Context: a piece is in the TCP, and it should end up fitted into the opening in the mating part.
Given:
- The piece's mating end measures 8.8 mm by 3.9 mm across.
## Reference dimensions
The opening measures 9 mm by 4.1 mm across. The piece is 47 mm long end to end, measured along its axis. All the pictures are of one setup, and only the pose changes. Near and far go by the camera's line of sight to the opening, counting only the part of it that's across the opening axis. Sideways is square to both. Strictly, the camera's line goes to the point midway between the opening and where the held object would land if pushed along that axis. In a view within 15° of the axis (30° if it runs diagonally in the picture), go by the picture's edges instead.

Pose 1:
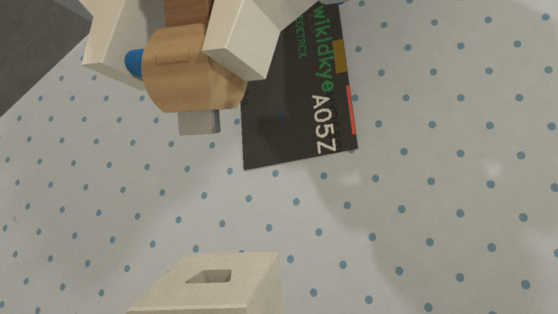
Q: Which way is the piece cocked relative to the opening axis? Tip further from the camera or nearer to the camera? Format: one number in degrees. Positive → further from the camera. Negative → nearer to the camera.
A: -8
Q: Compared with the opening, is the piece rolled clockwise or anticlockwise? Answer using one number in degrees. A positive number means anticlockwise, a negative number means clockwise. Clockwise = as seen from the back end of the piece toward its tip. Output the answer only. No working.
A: -11
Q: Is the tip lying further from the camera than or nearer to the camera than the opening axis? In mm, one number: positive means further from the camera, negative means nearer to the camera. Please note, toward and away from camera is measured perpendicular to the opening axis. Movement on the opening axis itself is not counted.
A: 8.9

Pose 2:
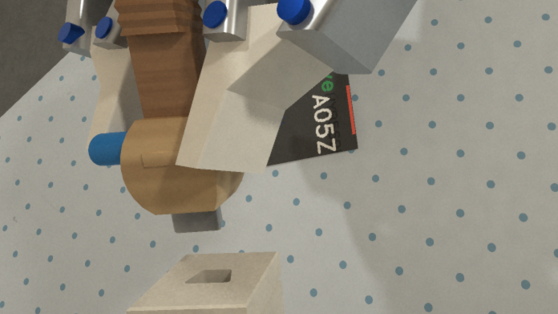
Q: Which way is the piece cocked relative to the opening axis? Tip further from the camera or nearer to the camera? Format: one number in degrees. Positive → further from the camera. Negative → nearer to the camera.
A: 0
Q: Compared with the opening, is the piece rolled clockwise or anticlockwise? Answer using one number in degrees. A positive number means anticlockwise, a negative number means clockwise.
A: 1
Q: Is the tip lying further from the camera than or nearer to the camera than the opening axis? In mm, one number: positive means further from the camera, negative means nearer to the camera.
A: -1.2

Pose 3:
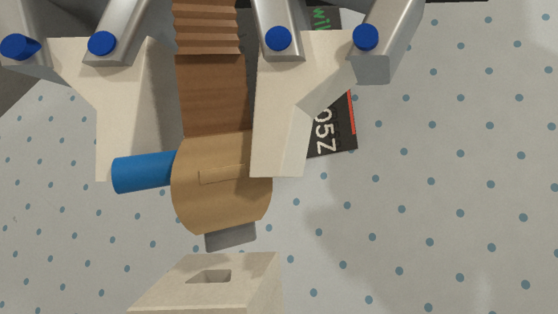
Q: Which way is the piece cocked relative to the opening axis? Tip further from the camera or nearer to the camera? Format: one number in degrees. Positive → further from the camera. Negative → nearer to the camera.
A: 0
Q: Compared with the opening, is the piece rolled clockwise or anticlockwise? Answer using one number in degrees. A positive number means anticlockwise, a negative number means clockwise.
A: 29
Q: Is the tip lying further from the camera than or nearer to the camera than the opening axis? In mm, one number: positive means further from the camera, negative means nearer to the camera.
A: -3.8
